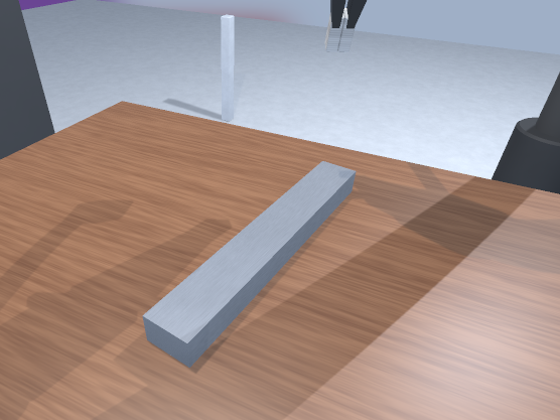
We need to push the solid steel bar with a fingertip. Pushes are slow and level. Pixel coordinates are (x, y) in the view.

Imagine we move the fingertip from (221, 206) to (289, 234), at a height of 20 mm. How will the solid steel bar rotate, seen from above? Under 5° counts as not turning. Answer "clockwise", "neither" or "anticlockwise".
clockwise
